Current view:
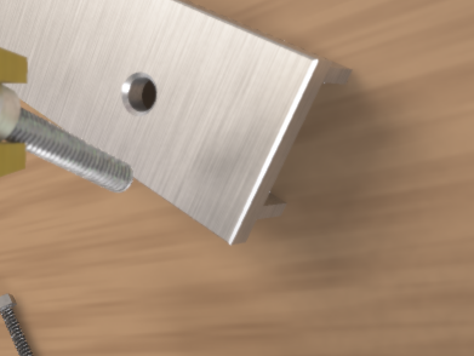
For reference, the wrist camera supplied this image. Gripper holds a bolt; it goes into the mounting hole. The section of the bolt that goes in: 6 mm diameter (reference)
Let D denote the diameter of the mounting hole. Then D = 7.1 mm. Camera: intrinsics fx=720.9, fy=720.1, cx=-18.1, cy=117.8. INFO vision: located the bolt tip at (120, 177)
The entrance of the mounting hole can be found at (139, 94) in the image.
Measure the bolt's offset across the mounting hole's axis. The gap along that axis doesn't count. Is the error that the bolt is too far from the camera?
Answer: No
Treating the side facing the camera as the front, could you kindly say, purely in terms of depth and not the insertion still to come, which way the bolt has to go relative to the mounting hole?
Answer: Toward the back
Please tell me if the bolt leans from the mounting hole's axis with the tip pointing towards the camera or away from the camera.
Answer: Away
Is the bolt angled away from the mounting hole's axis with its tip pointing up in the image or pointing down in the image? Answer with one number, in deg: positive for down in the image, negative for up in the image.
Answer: +20
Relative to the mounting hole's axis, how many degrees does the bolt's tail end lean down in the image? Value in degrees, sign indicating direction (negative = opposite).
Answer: -20
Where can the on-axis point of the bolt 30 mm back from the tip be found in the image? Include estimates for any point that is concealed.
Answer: (6, 120)
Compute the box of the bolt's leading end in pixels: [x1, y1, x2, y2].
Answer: [107, 162, 134, 193]
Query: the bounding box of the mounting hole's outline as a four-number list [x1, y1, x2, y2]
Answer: [125, 76, 153, 111]
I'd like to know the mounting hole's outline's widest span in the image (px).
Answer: 35 px
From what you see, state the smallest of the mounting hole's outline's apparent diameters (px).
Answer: 28 px
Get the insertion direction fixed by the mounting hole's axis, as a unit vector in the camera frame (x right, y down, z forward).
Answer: [0.77, 0.01, 0.63]
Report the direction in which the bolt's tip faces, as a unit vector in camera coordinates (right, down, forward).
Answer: [0.71, 0.35, 0.61]
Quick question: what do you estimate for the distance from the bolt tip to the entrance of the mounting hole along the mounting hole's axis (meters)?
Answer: 0.0140 m
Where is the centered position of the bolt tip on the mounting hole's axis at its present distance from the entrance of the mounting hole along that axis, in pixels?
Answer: (91, 92)
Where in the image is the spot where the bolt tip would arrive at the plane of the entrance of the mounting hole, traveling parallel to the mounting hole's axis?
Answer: (168, 174)
